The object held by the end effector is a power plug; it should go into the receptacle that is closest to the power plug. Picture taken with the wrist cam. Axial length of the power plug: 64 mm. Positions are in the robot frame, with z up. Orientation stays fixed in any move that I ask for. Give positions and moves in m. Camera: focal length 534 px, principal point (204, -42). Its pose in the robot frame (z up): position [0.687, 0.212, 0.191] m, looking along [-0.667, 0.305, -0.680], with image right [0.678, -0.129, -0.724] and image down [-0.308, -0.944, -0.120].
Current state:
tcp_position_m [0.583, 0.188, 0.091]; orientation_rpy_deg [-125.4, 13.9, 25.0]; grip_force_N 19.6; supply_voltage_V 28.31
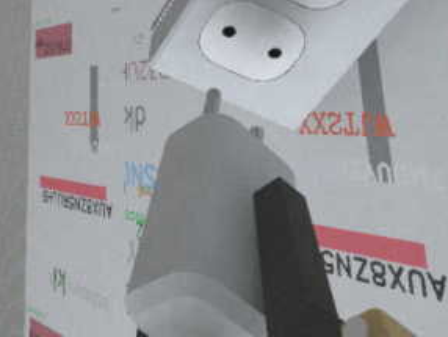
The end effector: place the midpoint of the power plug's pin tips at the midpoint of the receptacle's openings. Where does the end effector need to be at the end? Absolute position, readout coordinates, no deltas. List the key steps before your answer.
Now at [0.583, 0.188, 0.091]
Move by [-0.006, 0.023, -0.020]
x: 0.583 - 0.006 = 0.577
y: 0.188 + 0.023 = 0.211
z: 0.091 - 0.020 = 0.071
=> [0.577, 0.211, 0.071]

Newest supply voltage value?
28.31 V
